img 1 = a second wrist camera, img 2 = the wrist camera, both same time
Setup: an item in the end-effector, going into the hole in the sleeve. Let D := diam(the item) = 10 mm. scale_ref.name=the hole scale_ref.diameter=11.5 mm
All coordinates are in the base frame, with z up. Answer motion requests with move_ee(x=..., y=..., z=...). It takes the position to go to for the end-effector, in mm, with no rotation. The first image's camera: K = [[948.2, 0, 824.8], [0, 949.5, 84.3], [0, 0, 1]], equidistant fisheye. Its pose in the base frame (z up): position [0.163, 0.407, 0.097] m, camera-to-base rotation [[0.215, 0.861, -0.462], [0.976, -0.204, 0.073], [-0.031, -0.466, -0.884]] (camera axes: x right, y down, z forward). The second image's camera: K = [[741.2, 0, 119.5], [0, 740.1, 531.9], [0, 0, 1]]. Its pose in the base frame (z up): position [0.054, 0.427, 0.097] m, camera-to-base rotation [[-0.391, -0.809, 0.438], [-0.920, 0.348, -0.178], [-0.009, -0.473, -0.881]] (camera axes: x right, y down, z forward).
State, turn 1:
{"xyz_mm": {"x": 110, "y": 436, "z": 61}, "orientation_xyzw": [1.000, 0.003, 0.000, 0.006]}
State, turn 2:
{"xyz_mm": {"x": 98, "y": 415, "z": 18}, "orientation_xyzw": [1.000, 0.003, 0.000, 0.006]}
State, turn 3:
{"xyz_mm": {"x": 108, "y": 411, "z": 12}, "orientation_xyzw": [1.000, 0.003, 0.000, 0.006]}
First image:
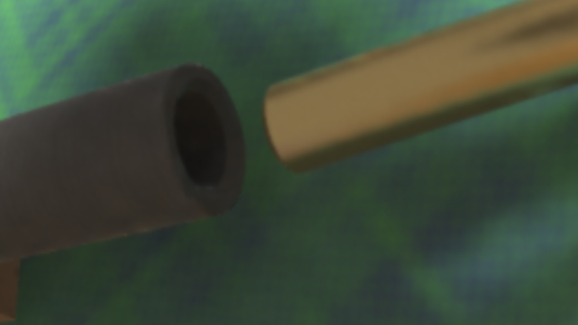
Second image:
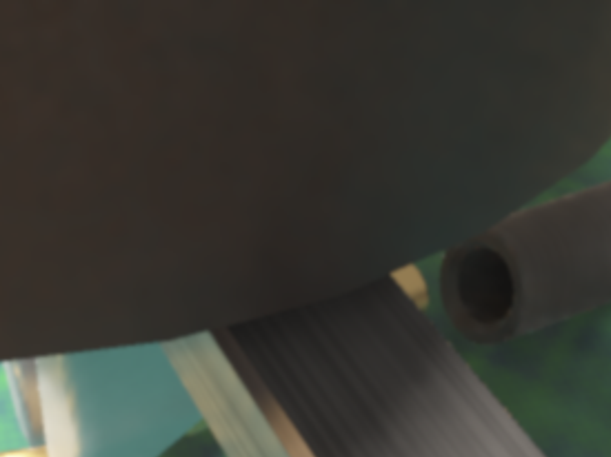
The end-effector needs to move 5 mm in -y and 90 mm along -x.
move_ee(x=18, y=406, z=12)
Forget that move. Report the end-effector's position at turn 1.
{"x": 110, "y": 436, "z": 61}
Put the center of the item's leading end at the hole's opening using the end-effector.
move_ee(x=105, y=399, z=10)
